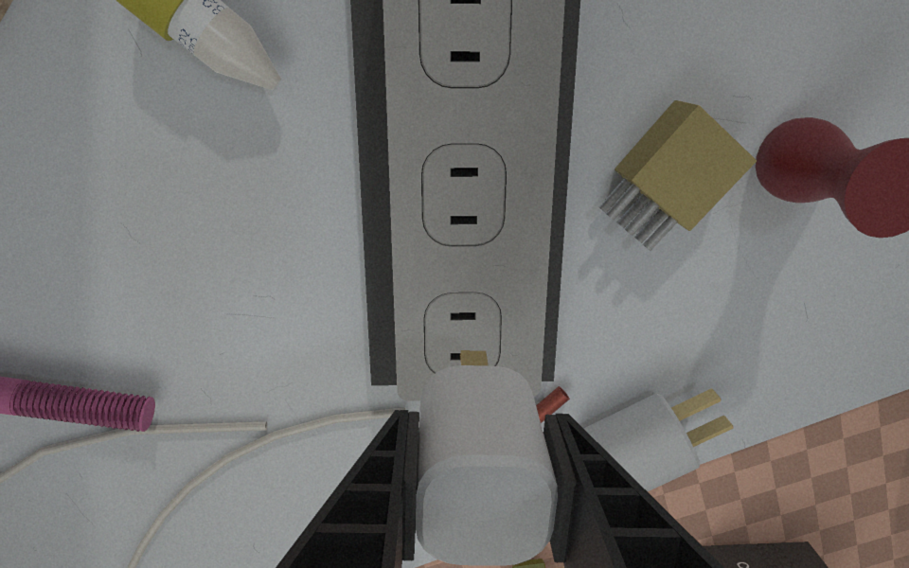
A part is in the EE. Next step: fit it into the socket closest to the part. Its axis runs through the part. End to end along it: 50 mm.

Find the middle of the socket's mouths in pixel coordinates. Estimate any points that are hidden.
(462, 336)
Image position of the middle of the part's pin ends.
(471, 374)
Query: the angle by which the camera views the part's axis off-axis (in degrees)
31°
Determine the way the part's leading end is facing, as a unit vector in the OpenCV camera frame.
[-0.03, -0.38, 0.93]
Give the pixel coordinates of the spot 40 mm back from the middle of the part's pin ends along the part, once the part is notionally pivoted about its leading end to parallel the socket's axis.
(488, 479)
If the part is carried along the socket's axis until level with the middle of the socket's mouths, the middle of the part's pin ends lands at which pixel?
(465, 337)
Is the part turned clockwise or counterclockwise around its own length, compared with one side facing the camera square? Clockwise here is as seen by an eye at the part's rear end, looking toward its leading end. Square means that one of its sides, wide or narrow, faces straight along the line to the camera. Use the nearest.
Clockwise
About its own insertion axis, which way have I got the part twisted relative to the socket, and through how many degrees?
Clockwise, through 2 degrees.
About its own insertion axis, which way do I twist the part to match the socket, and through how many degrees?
Counterclockwise, through 2 degrees.
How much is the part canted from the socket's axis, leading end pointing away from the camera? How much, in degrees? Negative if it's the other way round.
0
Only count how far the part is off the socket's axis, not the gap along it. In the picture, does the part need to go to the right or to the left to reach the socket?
It needs to go to the left.
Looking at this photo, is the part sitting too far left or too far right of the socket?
It's sitting too far right.
